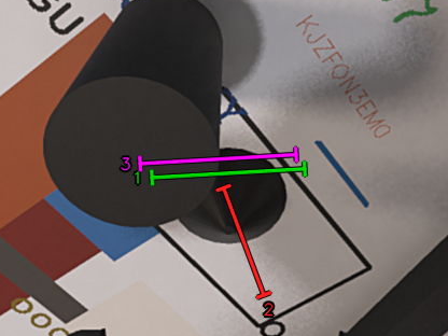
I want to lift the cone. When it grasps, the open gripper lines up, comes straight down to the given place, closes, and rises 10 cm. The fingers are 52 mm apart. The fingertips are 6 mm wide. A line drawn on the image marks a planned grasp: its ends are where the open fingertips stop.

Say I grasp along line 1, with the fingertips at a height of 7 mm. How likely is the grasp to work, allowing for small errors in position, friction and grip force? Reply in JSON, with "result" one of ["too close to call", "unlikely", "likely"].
{"result": "unlikely"}
